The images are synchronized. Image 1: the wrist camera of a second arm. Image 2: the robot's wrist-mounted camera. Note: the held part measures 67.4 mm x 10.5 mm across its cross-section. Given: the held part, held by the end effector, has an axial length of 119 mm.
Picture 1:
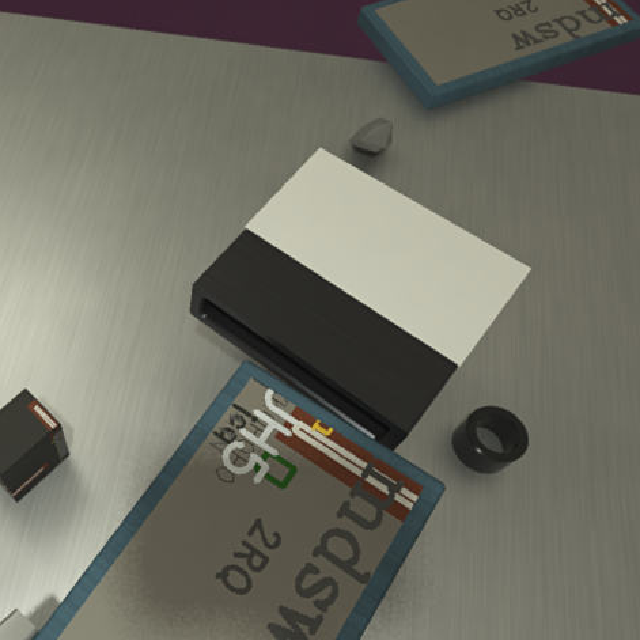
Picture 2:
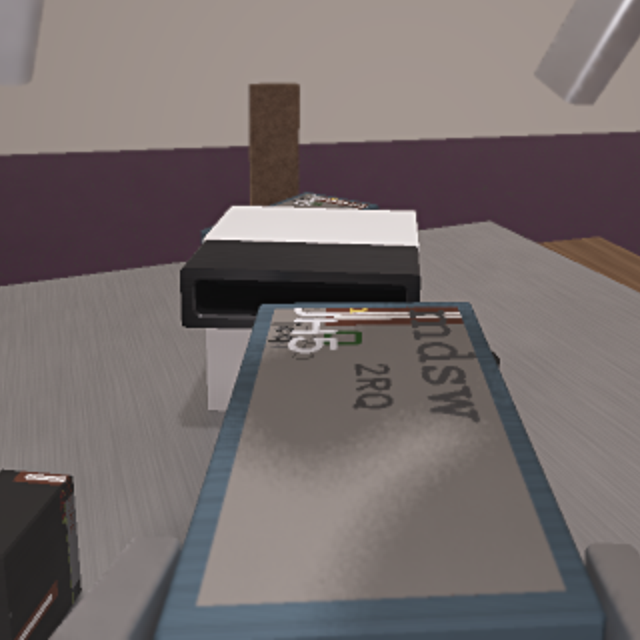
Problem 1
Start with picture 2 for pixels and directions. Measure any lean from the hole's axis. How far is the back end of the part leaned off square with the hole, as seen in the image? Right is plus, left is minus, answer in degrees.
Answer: 4°
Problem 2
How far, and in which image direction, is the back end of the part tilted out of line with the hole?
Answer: 4° to the right
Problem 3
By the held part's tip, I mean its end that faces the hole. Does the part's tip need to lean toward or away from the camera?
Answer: It needs to lean toward the camera.
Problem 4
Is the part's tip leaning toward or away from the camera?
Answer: It's leaning away from the camera.
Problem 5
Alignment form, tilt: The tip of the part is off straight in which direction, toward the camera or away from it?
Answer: The tip is off straight by 2° away from the camera.
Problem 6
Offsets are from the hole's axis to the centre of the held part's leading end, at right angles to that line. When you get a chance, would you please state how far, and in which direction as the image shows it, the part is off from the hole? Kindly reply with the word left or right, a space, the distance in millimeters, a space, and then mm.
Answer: right 21.9 mm
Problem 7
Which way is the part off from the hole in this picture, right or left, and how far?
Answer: Right, 21.9 mm
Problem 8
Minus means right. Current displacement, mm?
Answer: -21.9 mm
